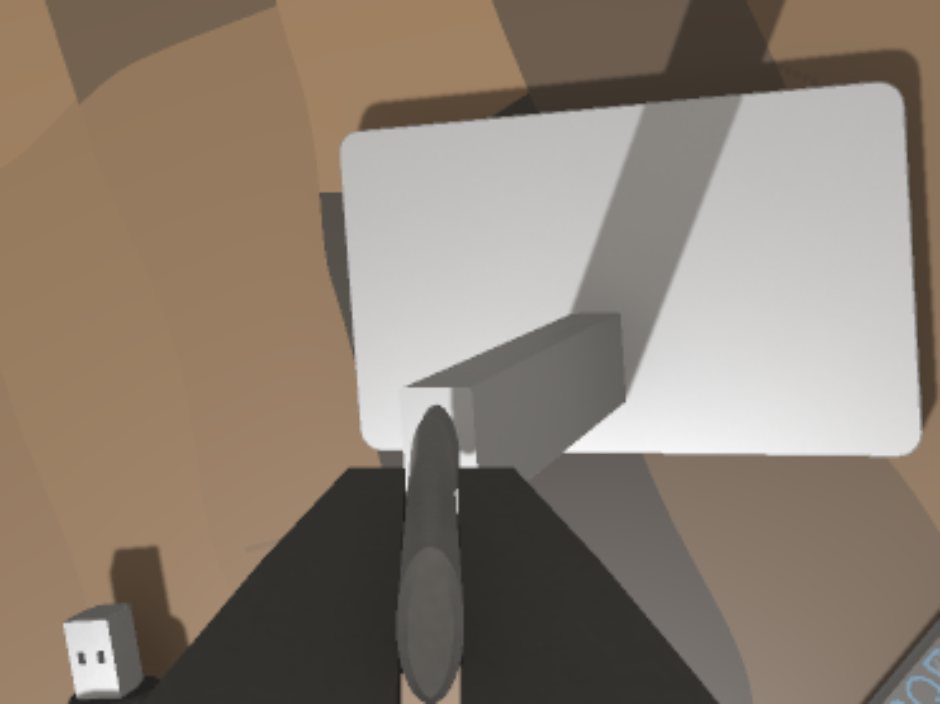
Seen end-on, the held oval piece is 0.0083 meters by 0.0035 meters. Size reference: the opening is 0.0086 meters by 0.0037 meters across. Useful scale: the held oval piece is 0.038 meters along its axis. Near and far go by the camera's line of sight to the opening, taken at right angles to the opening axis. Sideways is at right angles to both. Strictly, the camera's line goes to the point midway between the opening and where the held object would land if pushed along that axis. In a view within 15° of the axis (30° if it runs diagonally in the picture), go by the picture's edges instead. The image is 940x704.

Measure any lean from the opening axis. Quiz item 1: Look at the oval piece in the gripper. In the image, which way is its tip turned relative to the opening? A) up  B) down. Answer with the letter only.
A
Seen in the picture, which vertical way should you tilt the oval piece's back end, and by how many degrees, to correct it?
Up, 11°
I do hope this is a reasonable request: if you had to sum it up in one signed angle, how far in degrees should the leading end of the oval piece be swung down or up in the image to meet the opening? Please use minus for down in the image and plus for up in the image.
-11°
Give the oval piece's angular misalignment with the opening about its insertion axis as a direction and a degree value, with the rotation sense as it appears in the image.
clockwise 4 deg
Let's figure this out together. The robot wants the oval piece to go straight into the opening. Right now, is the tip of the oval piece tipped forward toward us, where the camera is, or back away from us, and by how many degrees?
Back away from us, 19 degrees.
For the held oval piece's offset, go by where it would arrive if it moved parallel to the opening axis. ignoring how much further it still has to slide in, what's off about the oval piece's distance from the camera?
it's too close
